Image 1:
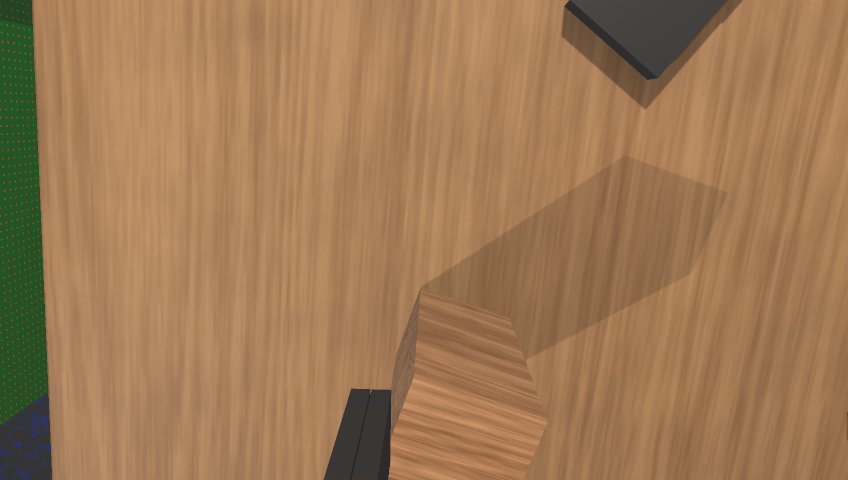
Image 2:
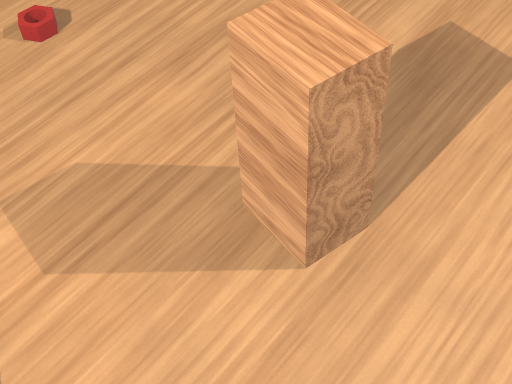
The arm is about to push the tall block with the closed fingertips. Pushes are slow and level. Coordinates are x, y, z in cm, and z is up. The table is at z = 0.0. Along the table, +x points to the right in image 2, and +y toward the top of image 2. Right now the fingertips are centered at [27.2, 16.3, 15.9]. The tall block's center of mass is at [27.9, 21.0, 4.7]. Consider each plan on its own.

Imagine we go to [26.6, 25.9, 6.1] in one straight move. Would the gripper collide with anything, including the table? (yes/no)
yes

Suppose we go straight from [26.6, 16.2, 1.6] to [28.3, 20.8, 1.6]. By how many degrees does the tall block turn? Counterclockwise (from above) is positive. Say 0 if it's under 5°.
19
